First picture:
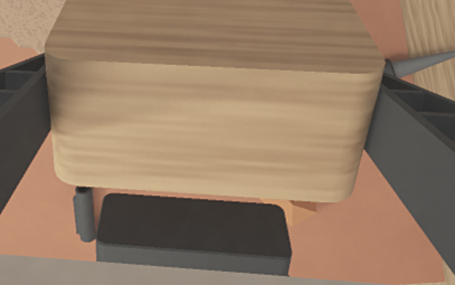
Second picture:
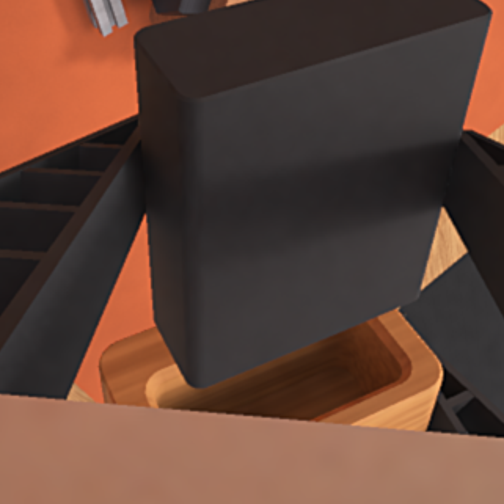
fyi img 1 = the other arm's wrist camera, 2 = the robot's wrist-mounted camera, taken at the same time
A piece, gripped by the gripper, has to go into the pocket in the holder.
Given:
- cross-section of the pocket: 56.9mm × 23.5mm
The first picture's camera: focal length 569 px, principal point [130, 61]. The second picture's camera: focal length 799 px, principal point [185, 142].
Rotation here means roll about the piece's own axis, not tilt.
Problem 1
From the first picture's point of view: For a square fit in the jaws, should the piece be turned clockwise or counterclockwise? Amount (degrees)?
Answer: Counterclockwise, 31°
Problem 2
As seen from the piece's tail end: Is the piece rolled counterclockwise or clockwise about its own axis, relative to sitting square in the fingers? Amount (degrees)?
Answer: Counterclockwise, 31°
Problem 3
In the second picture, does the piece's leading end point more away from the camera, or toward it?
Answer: Away
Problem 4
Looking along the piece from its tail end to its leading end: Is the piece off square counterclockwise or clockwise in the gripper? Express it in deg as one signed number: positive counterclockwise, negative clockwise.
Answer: 31
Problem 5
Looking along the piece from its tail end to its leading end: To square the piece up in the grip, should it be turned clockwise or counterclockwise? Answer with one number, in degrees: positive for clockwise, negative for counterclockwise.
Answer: 31
